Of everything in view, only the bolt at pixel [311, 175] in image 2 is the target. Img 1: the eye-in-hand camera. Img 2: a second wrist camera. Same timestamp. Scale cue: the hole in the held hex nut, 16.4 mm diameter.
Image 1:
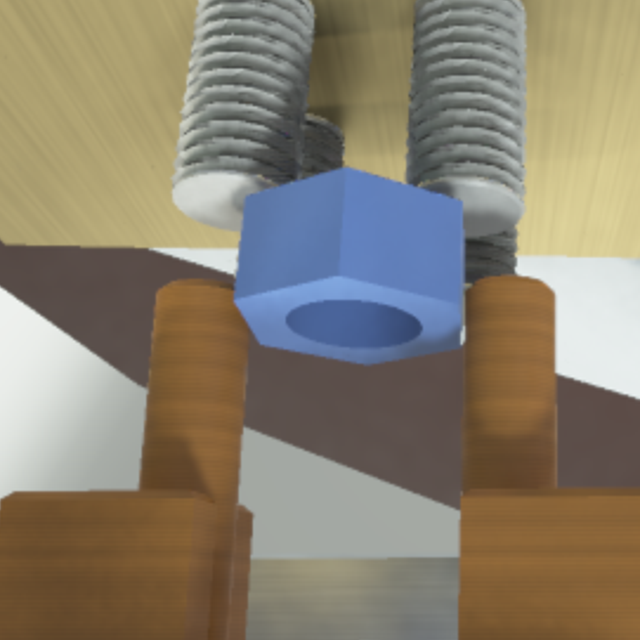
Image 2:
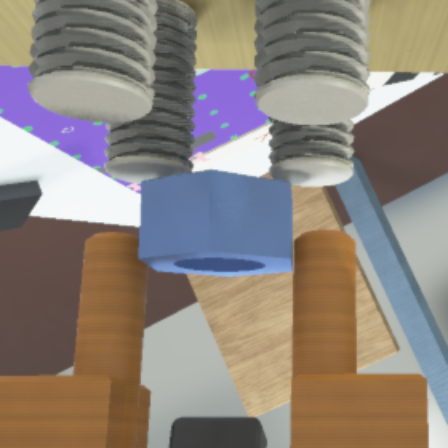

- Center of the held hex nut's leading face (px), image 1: (361, 224)
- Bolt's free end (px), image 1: (234, 206)
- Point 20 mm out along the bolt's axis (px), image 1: (217, 354)
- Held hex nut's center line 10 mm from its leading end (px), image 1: (356, 298)
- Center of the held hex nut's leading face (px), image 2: (221, 191)
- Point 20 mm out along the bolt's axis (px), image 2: (311, 284)
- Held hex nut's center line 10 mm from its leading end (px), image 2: (220, 245)
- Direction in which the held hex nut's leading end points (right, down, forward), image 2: [-0.01, -0.99, 0.14]
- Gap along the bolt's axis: 2.8 mm
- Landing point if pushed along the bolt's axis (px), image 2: (222, 177)
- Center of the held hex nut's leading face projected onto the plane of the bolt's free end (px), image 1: (362, 204)
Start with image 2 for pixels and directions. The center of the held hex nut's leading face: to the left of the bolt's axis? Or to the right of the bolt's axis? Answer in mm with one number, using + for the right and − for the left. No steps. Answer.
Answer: -16.2
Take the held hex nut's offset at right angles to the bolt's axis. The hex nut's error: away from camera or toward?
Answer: Away from the camera.
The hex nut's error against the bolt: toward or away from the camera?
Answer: Away
